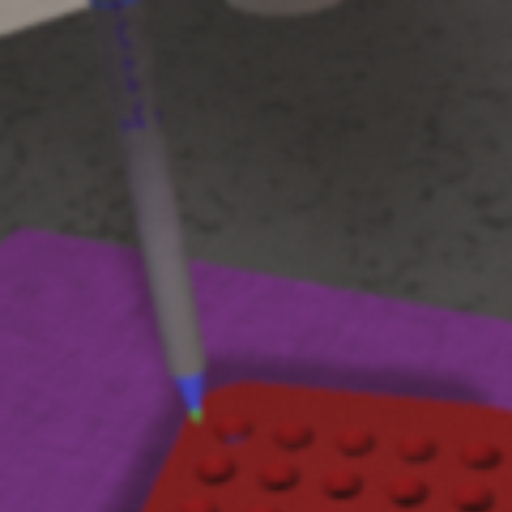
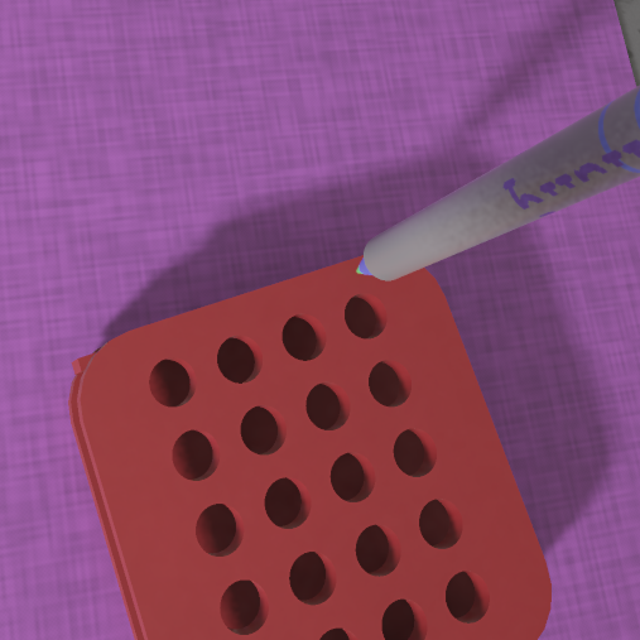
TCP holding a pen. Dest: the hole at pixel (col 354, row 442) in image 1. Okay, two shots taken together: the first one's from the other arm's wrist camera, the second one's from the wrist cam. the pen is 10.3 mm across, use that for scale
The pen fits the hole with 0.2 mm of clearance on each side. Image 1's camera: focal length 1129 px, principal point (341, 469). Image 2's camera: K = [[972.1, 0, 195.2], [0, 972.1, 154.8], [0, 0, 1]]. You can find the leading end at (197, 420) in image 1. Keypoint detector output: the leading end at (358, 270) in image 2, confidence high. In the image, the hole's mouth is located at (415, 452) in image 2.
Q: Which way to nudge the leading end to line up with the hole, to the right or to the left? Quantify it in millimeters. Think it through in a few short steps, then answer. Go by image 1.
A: Leading end at (197, 420), hole at (354, 442)
Gap along the axis ≈ 0.2 mm
Pushed straight in, it lands at (197, 420)
Its miss has a component of 154.5 px to the left
Scale that way ≈ 3.82 px/mm
Offset = 154.5 / 3.82 = 40.4 mm
Final answer: right, 40.4 mm

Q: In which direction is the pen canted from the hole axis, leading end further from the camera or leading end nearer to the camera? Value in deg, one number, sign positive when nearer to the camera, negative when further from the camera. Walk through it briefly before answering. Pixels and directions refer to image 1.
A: If it were straight, the pen would be seen about 52° from end-on
It's seen about 49° from end-on
Its tail end leans 52 - 49 = 3° nearer to the camera, so its leading end points further from the camera
Final answer: -3

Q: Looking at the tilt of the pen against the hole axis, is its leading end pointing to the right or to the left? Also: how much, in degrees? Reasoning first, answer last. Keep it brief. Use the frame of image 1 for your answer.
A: Leading end at (197, 420)
50 mm back along its center line: (166, 261)
If it were straight, that would be at (173, 255)
The difference has a component of 7.2 px to the left
At about 4.27 px/mm, that's 7.2 / 4.27 = 1.7 mm
Its tail end leans asin(1.7 / 50) = 2° that way, so its leading end points to the right
Final answer: right, 2°

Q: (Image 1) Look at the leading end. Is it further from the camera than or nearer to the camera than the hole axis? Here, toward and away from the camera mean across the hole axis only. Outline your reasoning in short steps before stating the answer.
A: Image 1: leading end at (197, 420), hole at (354, 442)
Image 2: leading end at (358, 270), hole at (415, 452)
Let g be the gap along the axis, d the offset away from image 1's camera, and s the offset to the right in image 1
s ≈ -40.4 mm
In image 1 it looks 7.2 mm out along the axis: 0.77 g + 0.64 d + 0.06 s = 7.2
In image 2 it looks -40.8 mm across the axis (down is positive): -0.62 d + 0.79 s = -40.8
Solving: g = 0.6 mm, d = 14.3 mm
Final answer: further
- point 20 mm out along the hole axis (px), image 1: (353, 380)
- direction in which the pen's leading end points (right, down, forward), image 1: [0.06, 0.71, 0.70]
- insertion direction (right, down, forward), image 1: [0.03, 0.75, 0.66]
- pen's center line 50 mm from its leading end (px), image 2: (442, 229)
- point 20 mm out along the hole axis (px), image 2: (456, 454)
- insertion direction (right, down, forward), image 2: [-0.22, 0.27, 0.94]
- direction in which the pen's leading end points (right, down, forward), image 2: [-0.16, 0.27, 0.95]
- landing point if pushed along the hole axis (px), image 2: (358, 271)

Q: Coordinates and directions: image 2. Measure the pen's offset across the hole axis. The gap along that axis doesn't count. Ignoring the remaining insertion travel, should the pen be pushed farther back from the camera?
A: Yes.
